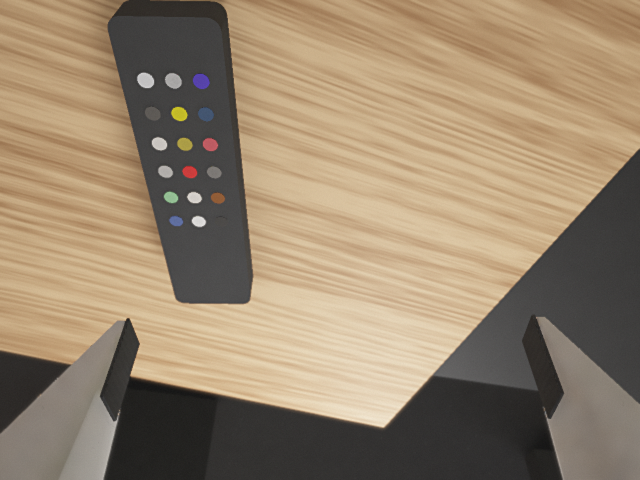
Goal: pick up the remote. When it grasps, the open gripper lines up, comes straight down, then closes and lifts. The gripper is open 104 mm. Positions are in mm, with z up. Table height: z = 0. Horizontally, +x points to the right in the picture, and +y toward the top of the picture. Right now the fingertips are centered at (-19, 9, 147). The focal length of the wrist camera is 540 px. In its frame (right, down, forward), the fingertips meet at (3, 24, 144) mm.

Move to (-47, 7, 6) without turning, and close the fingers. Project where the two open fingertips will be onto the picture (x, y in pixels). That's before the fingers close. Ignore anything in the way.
(154, 89) and (380, 86)

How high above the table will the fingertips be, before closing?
6 mm

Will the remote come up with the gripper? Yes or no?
No
